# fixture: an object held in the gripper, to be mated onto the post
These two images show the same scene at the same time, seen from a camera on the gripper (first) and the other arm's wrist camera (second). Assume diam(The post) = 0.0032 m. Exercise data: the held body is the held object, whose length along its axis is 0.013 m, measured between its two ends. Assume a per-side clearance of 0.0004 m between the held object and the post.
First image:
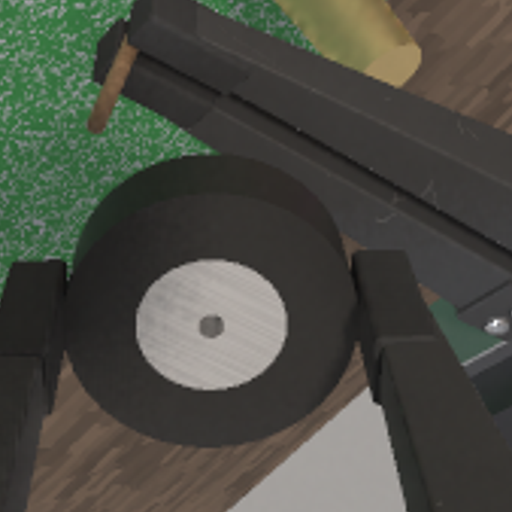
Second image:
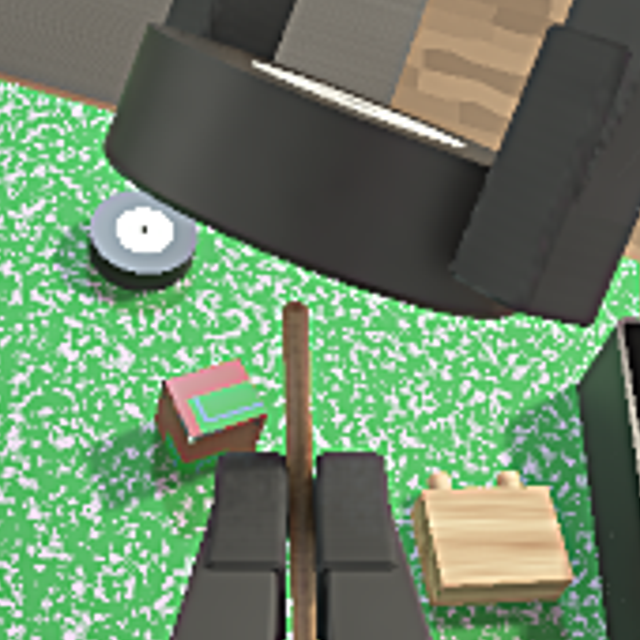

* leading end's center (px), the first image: (210, 275)
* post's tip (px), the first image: (93, 129)
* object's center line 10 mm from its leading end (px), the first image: (211, 313)
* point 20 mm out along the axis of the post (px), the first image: (53, 222)
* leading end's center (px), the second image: (309, 229)
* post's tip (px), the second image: (294, 302)
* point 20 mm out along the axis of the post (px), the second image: (289, 137)
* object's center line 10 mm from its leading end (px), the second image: (346, 135)
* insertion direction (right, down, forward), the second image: [0.03, 0.99, 0.13]
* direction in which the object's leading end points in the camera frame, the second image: [-0.36, 0.93, 0.10]
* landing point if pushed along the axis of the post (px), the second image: (313, 367)
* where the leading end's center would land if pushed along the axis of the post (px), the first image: (227, 209)
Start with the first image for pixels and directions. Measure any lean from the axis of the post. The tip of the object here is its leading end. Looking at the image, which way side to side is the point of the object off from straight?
Left
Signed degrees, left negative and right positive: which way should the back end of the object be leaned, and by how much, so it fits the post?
-7°
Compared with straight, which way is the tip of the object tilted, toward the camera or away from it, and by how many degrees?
Away from the camera, 22°
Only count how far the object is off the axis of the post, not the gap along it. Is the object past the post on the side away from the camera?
Yes
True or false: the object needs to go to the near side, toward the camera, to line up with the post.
True
